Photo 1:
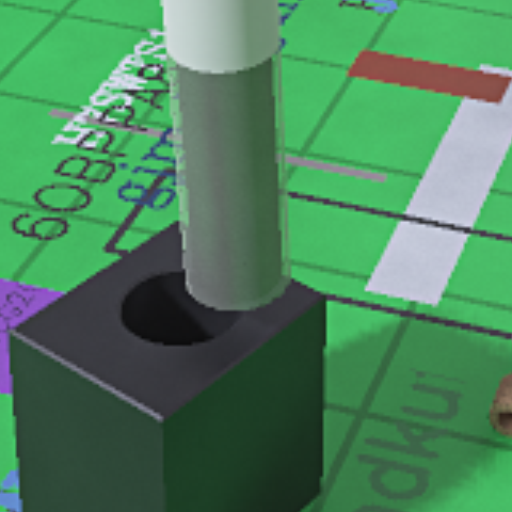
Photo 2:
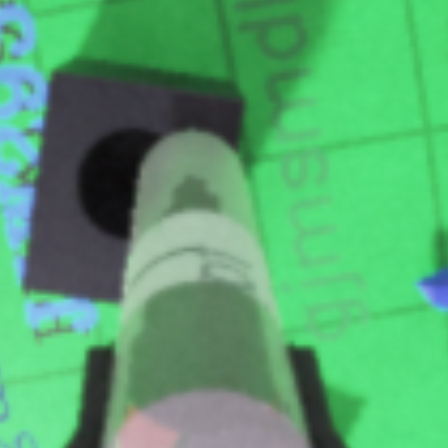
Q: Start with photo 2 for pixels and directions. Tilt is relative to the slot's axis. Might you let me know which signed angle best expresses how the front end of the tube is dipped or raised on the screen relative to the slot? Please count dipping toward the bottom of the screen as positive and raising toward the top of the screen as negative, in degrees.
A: -5°
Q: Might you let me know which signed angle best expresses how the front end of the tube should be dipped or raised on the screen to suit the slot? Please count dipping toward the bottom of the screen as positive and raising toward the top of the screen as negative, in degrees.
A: +5°
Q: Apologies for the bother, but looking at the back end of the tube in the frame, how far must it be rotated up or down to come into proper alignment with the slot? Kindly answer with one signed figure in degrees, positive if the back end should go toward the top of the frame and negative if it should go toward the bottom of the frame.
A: +5°
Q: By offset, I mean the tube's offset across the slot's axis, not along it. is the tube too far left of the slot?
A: no
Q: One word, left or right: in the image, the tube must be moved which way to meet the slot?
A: left
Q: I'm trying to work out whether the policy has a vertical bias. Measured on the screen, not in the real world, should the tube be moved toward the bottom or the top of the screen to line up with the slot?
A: Bottom
